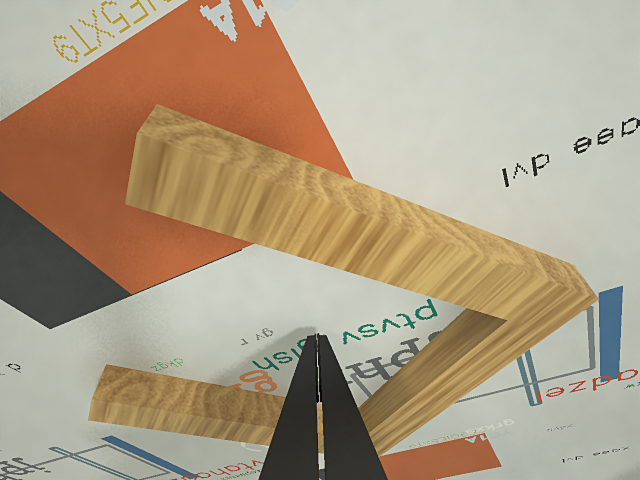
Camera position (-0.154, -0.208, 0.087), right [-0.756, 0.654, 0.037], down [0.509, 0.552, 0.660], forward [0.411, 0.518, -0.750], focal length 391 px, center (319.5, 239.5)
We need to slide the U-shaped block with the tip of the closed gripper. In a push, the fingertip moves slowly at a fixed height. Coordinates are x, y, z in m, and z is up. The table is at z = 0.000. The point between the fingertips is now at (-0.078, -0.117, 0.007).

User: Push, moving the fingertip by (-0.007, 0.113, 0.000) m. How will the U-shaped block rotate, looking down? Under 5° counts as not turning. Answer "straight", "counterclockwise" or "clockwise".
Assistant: straight

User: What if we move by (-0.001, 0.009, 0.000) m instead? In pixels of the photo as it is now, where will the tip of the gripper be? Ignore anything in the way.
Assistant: (335, 352)

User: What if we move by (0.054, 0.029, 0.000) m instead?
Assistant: (268, 417)

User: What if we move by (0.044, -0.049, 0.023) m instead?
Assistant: (96, 401)
